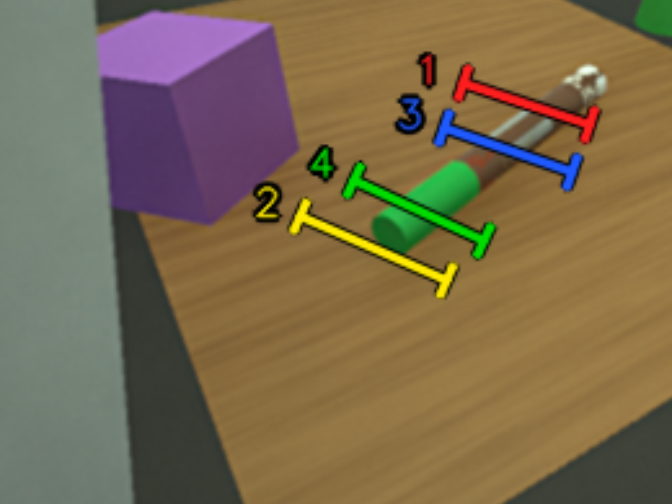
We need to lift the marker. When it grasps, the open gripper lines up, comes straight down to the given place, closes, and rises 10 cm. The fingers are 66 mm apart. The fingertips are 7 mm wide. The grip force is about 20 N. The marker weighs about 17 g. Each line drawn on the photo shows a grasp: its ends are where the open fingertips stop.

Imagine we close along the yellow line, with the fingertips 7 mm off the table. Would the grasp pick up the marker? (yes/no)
no
